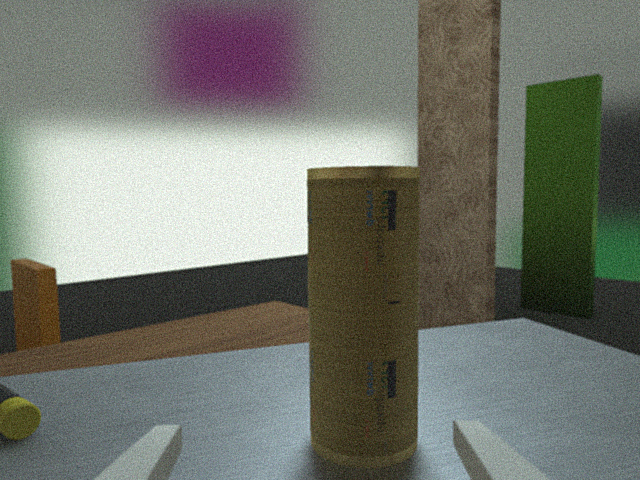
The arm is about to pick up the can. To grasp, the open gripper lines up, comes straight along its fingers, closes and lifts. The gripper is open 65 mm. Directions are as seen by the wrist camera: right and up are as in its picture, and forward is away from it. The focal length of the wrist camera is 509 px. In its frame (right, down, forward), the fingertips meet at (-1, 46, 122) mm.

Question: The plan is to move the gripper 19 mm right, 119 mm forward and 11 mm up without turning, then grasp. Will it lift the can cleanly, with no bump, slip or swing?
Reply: Yes.
